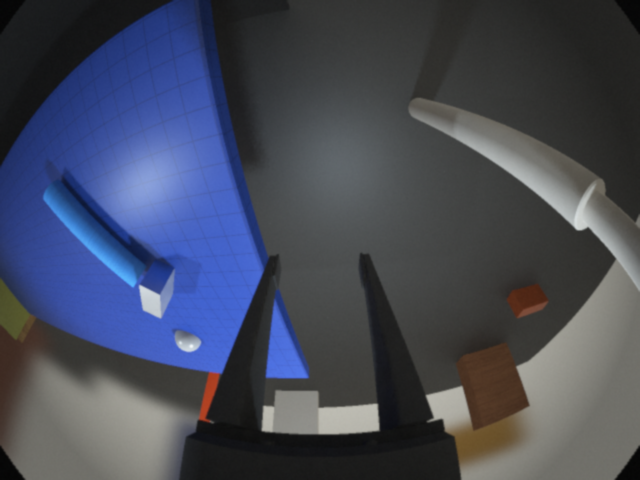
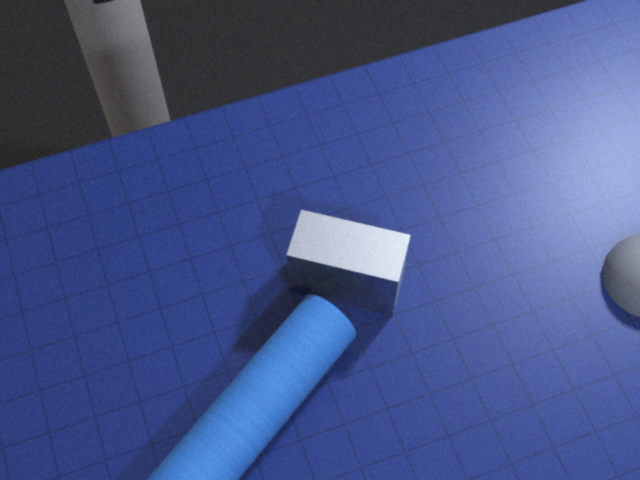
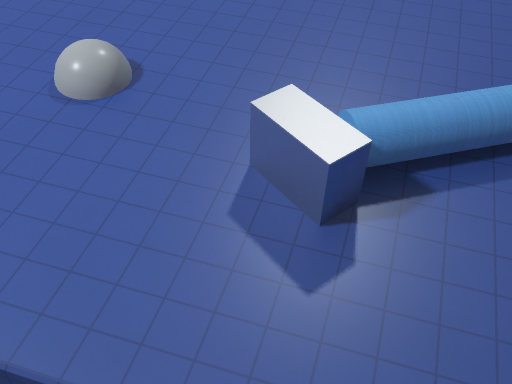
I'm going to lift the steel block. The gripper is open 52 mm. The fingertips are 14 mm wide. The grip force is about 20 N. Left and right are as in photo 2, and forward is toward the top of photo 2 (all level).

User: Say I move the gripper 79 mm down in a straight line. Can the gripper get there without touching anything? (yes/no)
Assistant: no
